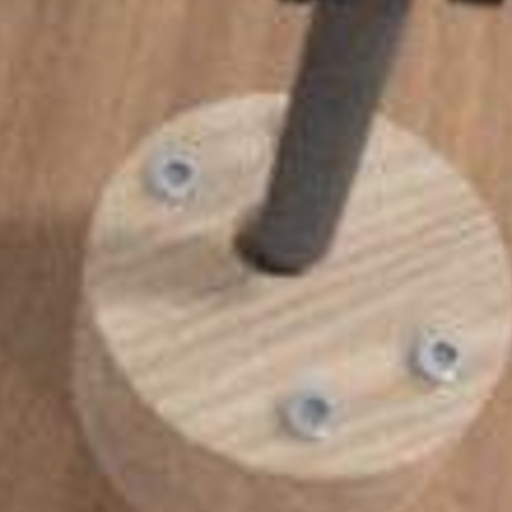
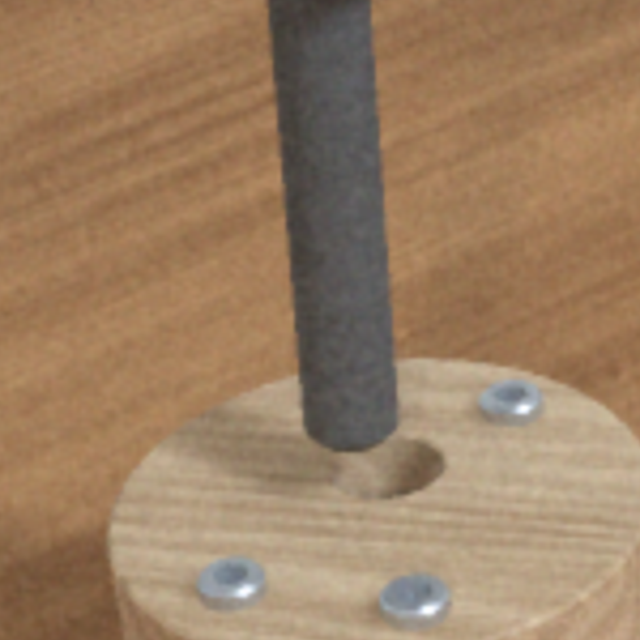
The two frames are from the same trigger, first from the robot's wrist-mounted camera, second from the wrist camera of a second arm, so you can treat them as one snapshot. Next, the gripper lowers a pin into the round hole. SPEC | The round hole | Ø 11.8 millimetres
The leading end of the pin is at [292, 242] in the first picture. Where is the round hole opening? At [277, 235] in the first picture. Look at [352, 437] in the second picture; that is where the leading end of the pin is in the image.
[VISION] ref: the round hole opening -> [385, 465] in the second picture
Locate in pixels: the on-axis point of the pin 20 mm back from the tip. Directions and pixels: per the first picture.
[323, 138]
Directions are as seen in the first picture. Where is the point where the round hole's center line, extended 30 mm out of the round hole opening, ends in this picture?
[325, 93]
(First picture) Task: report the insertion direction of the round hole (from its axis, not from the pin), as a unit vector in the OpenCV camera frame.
[-0.22, 0.42, 0.88]
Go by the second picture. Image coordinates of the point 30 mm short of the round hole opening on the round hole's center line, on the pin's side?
[353, 206]
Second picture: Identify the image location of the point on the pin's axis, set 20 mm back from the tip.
[338, 256]
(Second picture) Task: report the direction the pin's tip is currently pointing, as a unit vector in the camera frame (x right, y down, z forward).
[0.08, 0.90, 0.42]
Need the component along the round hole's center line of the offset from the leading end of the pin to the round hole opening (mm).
6.2 mm
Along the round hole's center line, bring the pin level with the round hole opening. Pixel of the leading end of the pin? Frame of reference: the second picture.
[359, 488]
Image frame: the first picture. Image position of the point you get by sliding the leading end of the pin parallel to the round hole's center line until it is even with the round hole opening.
[283, 268]
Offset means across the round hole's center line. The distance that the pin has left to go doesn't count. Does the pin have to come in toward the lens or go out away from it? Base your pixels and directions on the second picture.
out
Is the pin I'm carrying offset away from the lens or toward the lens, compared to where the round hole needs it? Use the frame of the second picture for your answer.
It's offset toward the lens.
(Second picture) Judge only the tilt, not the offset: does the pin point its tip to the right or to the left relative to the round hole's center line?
left
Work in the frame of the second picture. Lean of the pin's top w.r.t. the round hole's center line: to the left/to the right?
right
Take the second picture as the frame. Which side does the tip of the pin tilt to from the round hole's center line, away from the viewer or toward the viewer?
toward
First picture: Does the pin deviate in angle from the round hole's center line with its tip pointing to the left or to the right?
right
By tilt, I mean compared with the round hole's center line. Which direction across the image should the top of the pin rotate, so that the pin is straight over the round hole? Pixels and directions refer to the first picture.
Right
